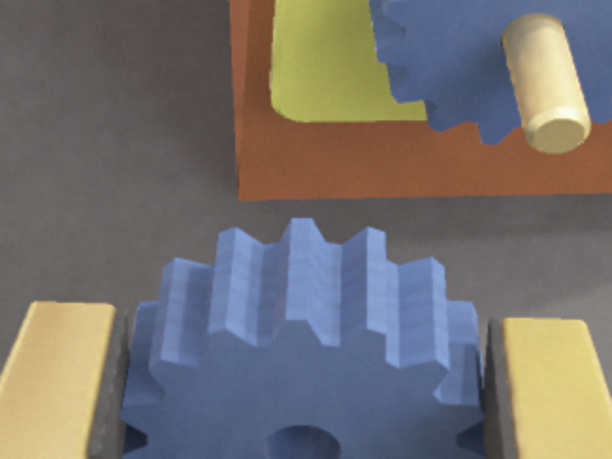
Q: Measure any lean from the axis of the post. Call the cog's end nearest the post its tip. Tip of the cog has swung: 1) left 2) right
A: 2

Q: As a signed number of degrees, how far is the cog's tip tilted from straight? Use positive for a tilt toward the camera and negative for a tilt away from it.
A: -6°

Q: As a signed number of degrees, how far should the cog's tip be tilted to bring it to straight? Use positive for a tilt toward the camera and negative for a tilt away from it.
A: +6°

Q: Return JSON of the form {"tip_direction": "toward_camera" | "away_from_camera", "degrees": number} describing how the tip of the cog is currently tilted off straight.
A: {"tip_direction": "away_from_camera", "degrees": 6}

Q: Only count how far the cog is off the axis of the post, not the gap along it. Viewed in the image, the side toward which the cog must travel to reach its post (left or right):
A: Right

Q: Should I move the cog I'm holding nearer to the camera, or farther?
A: I should move it nearer.
